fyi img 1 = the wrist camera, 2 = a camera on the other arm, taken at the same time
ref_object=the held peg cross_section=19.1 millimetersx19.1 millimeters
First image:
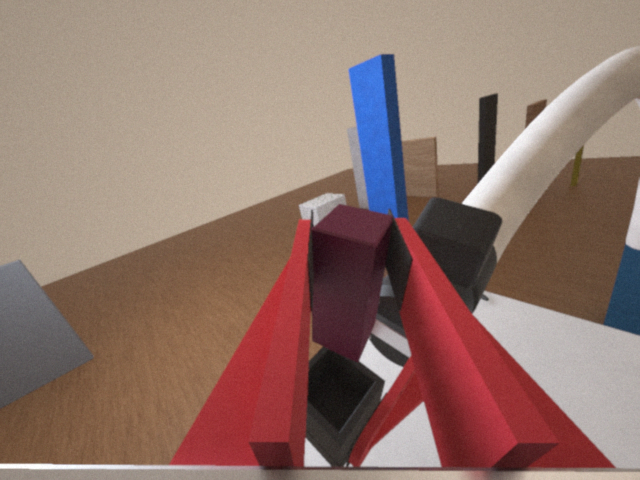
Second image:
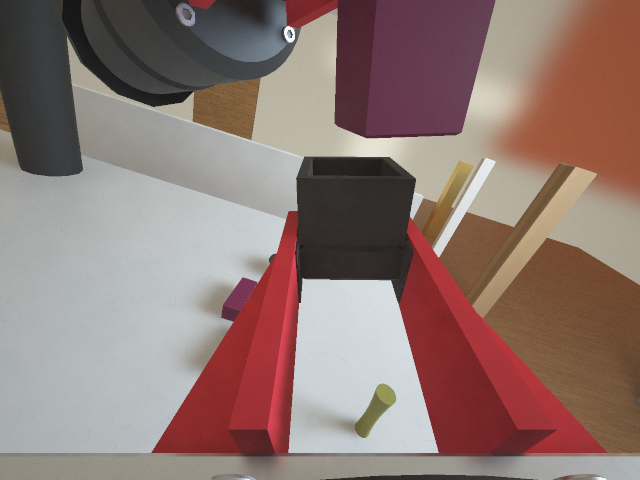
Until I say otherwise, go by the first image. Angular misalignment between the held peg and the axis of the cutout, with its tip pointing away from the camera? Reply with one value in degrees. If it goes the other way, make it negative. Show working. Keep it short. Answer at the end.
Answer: Tip at [344, 333]
50 mm back along its center line: [354, 225]
If it were straight, that would be at [350, 228]
The difference has a component of 2.9 px farther from the camera
At about 1.77 px/mm, that's 2.9 / 1.77 = 1.6 mm
Its tail end leans asin(1.6 / 50) = 2° that way, so its tip points closer to the camera
So: -2

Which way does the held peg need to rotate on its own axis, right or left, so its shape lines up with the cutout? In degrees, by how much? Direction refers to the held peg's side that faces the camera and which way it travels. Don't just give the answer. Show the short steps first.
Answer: Across its tip, its midline runs from [324, 325] to [365, 342]
Matched to the cutout, that would run from [327, 321] to [362, 346]
So it's rolled about 14° right
So: 14° left

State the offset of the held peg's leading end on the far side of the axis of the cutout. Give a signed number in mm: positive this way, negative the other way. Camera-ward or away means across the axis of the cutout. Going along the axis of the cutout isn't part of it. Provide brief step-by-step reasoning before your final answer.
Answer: The first image: tip at [344, 333], cutout at [334, 384]
The second image: tip at [390, 130], cutout at [350, 165]
Let g be the gap along the axis, d the offset away from the first image's camera, and s the offset to the right in the first image
s ≈ 2.8 mm
In the first image it looks 18.0 mm out along the axis: 0.45 g + 0.89 d - 0.03 s = 18.0
In the second image it looks 7.4 mm out along the axis: 0.98 g - 0.15 d - 0.13 s = 7.4
Solving: g = 10.2 mm, d = 15.1 mm
So: 15.1

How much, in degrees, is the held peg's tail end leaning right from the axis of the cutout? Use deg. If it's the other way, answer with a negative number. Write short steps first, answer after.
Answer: Tip at [344, 333]
50 mm back along its center line: [354, 225]
If it were straight, that would be at [350, 228]
The difference has a component of 3.9 px right
At about 3.39 px/mm, that's 3.9 / 3.39 = 1.2 mm
Its tail end leans asin(1.2 / 50) = 1° that way, so its tip points left
So: 1

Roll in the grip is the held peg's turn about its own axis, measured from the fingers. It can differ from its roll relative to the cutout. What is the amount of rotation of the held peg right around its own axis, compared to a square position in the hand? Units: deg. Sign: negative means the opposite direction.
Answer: -27

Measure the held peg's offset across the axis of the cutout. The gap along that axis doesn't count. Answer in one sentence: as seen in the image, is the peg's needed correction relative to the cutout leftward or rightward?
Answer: Its needed correction is leftward.

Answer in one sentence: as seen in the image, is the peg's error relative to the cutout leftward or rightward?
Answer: Its error is rightward.

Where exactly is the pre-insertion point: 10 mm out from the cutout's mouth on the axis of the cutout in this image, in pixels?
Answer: [335, 369]

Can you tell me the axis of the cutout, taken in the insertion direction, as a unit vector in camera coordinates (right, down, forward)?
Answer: [0.02, 0.82, 0.57]

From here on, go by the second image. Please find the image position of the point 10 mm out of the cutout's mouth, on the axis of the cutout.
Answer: [352, 126]

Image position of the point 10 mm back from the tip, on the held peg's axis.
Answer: [397, 74]

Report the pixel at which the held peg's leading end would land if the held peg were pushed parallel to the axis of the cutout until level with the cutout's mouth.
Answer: [384, 178]

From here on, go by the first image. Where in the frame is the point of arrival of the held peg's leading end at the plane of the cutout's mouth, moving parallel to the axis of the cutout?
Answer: [343, 348]
